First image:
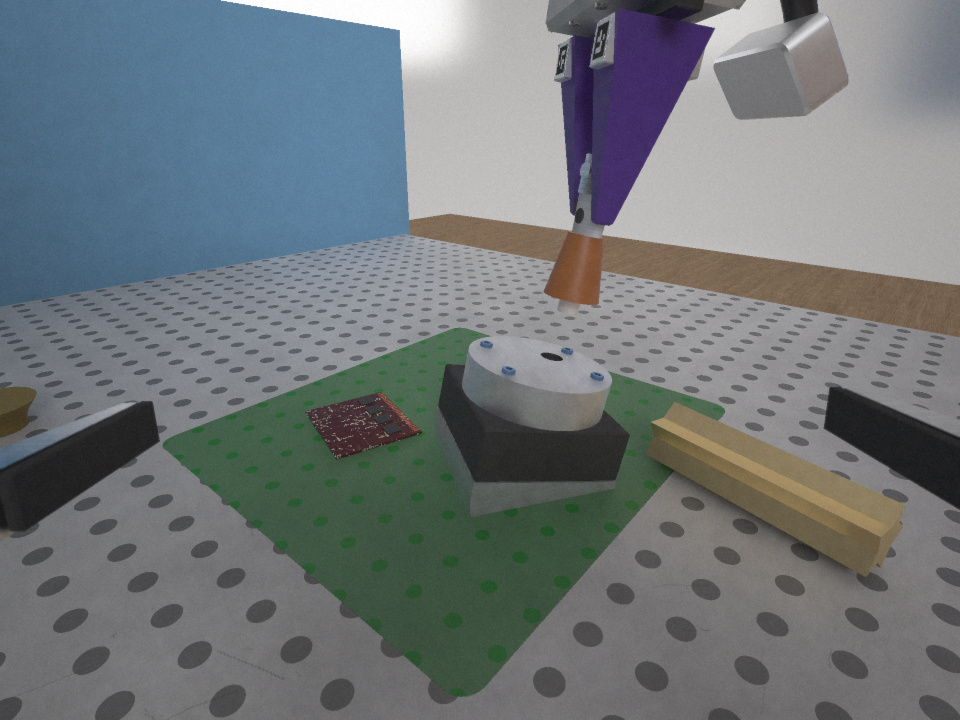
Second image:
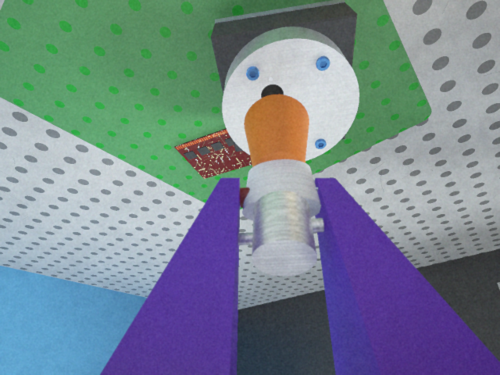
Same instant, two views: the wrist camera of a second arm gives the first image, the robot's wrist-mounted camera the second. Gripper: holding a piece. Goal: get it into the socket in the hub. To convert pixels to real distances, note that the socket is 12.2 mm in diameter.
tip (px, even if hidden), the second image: (275, 116)
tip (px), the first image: (567, 312)
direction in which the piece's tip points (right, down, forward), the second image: [0.04, -0.69, 0.73]
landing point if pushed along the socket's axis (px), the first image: (555, 357)
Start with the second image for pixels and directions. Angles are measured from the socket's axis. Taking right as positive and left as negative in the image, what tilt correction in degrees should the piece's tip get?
-2.0°
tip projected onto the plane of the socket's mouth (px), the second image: (272, 91)
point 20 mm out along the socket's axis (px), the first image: (560, 321)
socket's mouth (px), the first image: (551, 356)
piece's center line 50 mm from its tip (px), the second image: (280, 191)
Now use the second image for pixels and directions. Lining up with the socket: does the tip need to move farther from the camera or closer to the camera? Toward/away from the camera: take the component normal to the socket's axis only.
farther
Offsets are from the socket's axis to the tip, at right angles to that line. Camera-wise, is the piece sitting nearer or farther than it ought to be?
nearer
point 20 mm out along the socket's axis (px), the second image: (274, 114)
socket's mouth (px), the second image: (272, 95)
